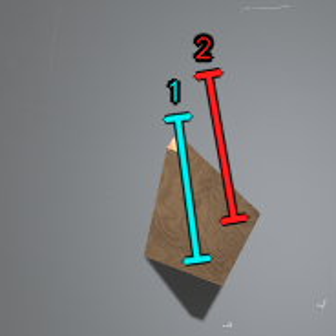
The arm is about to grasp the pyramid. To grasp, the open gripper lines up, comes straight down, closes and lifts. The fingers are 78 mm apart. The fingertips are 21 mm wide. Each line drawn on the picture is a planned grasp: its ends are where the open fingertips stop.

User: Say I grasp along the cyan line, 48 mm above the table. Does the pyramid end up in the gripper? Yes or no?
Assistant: Yes
